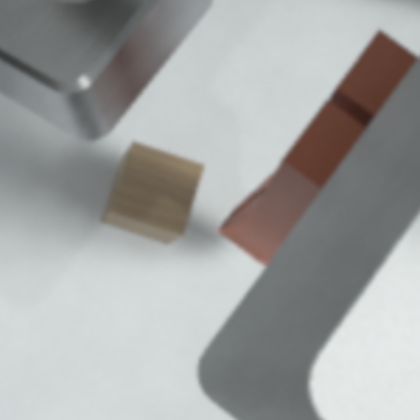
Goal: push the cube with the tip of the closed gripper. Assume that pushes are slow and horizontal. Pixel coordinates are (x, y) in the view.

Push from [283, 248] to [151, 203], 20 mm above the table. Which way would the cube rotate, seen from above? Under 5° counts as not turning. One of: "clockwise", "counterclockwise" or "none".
clockwise
